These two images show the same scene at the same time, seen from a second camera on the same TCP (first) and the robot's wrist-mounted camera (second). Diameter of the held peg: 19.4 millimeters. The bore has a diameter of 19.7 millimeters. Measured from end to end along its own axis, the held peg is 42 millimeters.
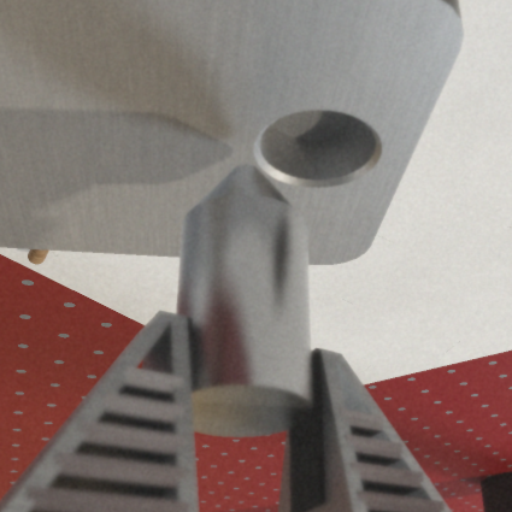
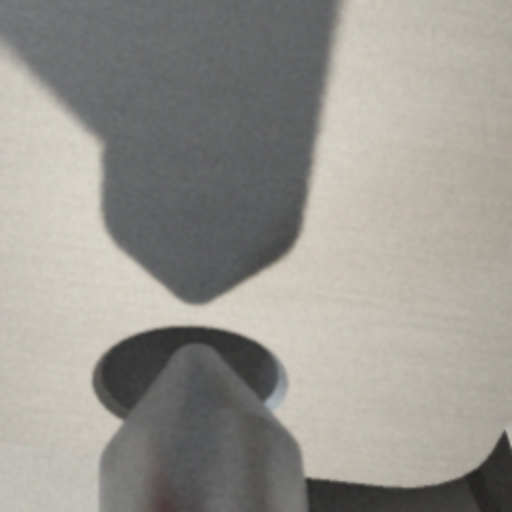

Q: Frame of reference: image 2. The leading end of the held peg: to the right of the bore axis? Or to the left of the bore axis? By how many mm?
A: right, 0.5 mm
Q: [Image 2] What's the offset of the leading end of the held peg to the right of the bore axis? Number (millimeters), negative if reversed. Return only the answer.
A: 0.5
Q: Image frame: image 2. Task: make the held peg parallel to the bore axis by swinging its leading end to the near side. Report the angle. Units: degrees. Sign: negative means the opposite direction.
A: 0
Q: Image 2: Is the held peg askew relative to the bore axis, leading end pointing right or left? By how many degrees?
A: left, 3°
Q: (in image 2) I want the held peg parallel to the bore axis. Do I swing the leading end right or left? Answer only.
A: right
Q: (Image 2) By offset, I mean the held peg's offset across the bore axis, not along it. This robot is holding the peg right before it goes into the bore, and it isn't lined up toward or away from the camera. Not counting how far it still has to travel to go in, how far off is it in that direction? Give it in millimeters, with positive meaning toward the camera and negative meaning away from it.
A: +11.9 mm
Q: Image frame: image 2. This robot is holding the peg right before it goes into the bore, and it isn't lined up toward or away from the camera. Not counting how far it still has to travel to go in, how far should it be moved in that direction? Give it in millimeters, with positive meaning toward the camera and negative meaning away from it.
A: -11.9 mm
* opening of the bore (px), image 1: [318, 151]
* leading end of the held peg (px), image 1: [246, 172]
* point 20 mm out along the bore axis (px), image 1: [322, 254]
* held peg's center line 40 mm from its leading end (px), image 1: [242, 400]
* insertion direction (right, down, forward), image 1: [-0.07, -0.89, 0.46]
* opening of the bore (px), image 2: [189, 383]
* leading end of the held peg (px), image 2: [195, 356]
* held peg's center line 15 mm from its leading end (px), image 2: [202, 499]
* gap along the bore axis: 4.5 mm
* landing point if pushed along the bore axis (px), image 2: [195, 318]
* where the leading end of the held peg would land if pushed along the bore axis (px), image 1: [246, 150]
